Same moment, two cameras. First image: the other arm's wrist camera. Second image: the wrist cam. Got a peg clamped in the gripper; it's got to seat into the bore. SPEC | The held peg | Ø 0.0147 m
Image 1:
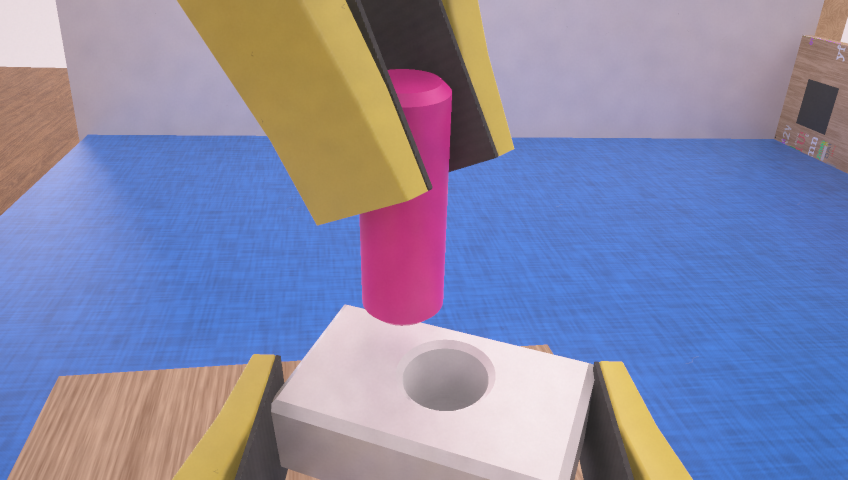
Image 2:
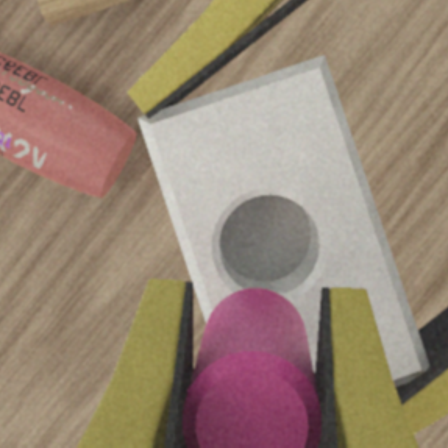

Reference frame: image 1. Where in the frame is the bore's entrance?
(445, 373)
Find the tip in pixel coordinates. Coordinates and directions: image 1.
(402, 305)
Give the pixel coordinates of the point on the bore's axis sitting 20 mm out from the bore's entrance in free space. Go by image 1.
(445, 283)
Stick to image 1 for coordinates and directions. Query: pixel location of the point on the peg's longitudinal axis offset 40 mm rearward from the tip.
(403, 94)
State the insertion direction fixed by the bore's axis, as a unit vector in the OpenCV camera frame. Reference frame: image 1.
[0.02, 0.83, 0.55]
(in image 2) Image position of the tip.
(255, 337)
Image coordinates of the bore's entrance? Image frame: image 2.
(269, 246)
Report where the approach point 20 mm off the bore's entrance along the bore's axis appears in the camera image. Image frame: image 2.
(279, 266)
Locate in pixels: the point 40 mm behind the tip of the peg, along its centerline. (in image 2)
(252, 419)
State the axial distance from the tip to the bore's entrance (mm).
7.6 mm
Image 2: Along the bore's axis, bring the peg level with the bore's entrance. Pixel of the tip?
(252, 326)
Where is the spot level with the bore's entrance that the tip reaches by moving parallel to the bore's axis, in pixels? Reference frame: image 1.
(404, 337)
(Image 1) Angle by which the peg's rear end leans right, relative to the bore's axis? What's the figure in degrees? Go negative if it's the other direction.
2
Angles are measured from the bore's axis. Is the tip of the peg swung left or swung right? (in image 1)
It's swung left.
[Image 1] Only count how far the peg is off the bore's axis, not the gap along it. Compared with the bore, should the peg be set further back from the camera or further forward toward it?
Further forward
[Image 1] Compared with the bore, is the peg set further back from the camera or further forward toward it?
Further back
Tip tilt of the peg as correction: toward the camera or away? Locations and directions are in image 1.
As correction, the tip should be tilted 2° away from the camera.
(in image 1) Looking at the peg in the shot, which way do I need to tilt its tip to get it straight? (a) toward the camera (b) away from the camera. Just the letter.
b
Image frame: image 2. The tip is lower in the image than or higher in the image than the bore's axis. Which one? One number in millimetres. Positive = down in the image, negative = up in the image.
12.0
